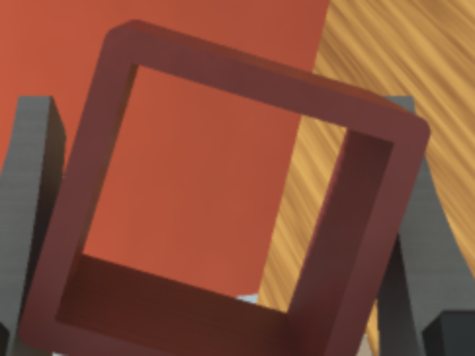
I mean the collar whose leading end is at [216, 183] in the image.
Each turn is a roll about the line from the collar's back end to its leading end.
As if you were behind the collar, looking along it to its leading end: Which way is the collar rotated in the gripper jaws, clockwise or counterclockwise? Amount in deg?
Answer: Clockwise, 17.2°
